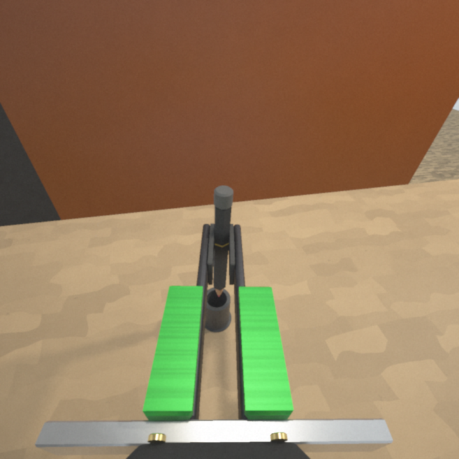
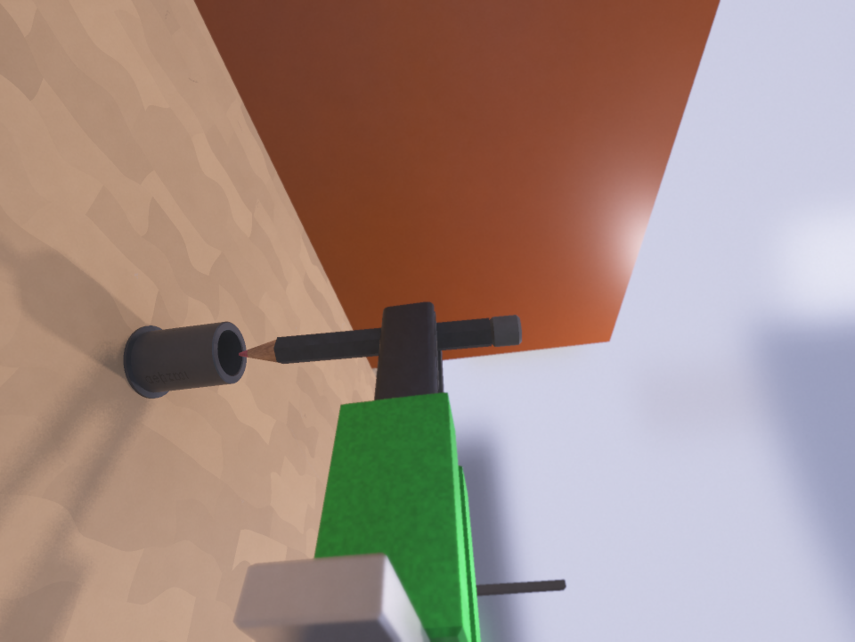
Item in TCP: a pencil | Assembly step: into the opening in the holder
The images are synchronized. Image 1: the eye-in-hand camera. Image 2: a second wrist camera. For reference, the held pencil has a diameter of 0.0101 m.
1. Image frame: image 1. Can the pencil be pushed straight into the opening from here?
Yes. It's lined up and straight, so push it straight in.
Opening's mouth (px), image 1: (216, 298)
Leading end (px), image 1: (218, 296)
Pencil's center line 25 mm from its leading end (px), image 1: (219, 276)
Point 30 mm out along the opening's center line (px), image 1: (216, 273)
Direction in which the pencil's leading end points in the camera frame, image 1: [-0.05, 0.74, 0.67]
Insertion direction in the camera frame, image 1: [-0.04, 0.76, 0.65]
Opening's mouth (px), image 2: (231, 352)
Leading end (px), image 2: (239, 354)
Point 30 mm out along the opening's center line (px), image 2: (313, 342)
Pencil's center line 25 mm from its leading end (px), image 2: (307, 348)
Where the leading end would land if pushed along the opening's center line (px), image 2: (233, 355)
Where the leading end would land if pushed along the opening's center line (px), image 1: (218, 297)

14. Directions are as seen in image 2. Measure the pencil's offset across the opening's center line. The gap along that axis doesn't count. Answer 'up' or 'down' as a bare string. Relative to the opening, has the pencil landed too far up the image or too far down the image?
down

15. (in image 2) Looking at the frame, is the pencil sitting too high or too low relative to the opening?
Too low

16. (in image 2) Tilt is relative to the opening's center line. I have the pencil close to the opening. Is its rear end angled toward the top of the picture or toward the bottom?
Bottom

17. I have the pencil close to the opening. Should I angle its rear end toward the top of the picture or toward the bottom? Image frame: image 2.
Top
